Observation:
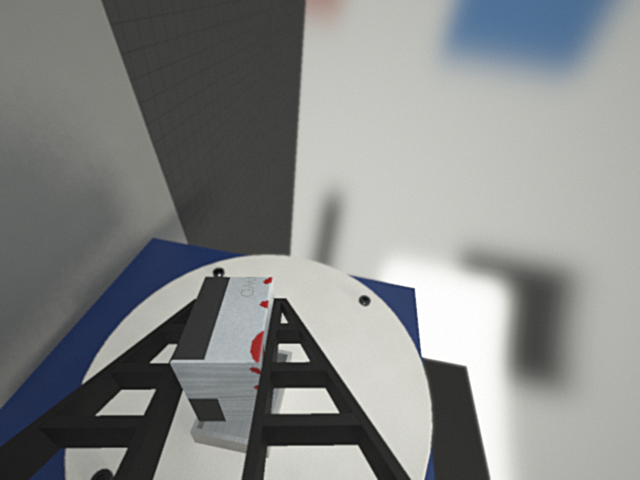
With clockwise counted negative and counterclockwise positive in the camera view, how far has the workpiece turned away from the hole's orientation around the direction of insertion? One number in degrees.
+9°
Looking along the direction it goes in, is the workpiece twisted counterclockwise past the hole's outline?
Yes.
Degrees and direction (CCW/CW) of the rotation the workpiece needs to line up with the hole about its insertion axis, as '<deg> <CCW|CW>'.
9 CW
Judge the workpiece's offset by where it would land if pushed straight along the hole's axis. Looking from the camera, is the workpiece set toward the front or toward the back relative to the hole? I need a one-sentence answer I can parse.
It is set toward the front.
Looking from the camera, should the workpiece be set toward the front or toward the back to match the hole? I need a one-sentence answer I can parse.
It should be set toward the back.
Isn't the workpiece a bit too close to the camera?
Yes
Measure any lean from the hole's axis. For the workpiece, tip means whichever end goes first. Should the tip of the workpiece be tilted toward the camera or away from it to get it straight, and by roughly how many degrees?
Away from the camera, 5°
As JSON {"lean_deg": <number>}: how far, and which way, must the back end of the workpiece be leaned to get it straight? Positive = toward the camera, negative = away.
{"lean_deg": 5}
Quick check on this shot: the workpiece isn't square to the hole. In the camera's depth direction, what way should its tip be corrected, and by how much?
Away from the camera, 5°
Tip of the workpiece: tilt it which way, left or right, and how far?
4° to the left
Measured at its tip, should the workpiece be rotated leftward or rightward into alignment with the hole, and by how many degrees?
Leftward, 4°
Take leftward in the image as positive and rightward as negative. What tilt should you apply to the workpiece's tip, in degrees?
4°
